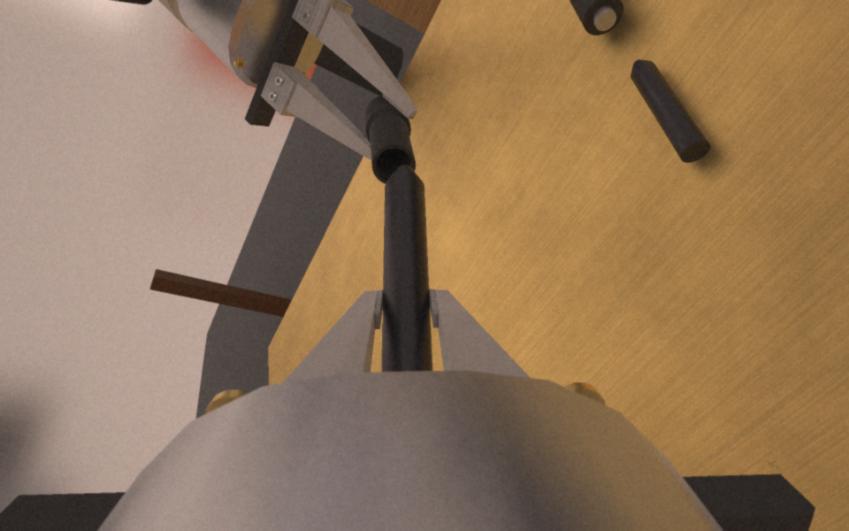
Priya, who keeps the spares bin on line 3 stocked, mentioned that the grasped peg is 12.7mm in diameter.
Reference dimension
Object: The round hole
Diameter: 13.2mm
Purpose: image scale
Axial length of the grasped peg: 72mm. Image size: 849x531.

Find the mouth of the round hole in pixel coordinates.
(394, 165)
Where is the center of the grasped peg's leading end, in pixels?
(404, 170)
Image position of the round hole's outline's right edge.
(412, 162)
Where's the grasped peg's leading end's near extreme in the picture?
(403, 165)
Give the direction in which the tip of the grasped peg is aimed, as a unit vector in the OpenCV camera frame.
[-0.03, -0.83, 0.55]
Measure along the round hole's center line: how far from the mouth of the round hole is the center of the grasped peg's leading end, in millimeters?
15 mm
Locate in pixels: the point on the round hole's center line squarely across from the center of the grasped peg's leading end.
(397, 185)
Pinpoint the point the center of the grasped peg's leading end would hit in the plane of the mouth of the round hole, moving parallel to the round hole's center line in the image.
(400, 151)
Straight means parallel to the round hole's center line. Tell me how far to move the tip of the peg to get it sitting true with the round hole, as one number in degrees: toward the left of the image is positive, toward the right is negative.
7°
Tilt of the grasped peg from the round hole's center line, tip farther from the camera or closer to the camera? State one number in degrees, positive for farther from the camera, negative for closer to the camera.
-19
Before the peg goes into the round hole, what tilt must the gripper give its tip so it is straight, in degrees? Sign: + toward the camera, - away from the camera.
-19°
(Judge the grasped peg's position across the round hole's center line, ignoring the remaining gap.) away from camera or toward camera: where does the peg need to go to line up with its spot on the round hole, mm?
away from camera, 5 mm
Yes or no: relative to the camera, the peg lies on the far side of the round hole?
No
